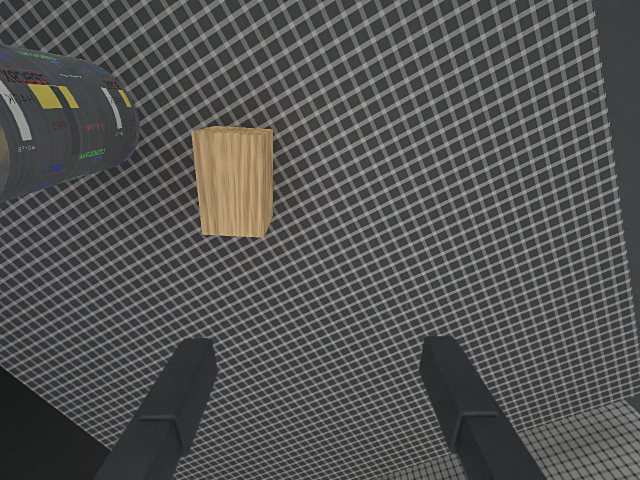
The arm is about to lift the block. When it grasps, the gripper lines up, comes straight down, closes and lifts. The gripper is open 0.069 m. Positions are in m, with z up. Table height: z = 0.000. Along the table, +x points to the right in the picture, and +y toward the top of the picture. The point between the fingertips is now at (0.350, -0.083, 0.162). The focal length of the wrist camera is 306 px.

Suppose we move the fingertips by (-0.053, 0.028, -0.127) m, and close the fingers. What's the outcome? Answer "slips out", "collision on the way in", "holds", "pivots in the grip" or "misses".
holds

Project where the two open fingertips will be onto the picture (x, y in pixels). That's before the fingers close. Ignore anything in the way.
(188, 183) and (290, 182)

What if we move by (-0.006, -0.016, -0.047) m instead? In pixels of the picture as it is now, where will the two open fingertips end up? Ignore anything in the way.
(235, 310) and (374, 309)

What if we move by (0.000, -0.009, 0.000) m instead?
(219, 375) and (417, 373)

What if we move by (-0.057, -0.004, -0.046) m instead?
(125, 291) and (270, 290)
